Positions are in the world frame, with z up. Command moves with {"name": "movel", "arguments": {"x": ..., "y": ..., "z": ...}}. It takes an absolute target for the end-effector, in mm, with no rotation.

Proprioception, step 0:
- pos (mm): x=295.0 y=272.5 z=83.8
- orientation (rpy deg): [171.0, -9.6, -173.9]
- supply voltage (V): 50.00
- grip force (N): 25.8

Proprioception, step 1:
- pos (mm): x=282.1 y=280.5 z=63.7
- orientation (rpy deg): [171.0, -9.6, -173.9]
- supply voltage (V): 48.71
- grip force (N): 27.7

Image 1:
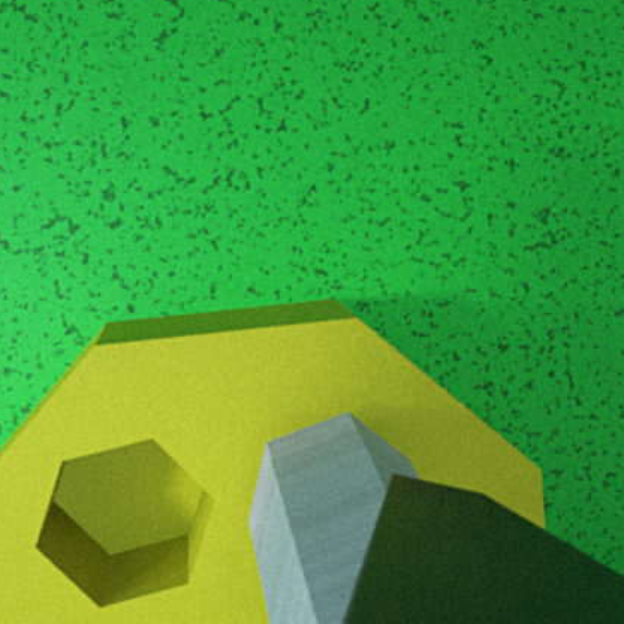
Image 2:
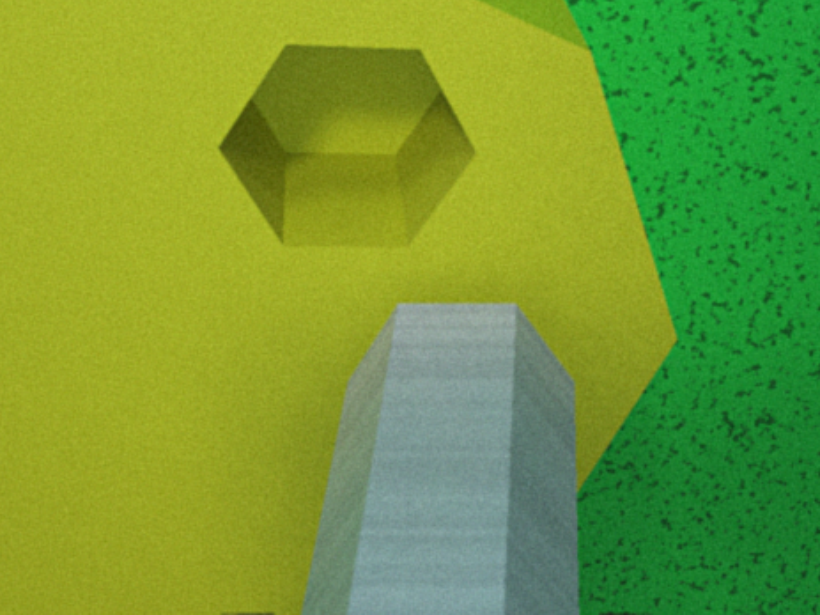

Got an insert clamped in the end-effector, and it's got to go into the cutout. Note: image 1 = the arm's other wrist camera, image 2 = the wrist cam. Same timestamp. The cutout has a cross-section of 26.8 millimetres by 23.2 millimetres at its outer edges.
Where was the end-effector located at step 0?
x=295.0 y=272.5 z=83.8
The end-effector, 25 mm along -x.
{"name": "movel", "arguments": {"x": 257.1, "y": 280.5, "z": 63.7}}
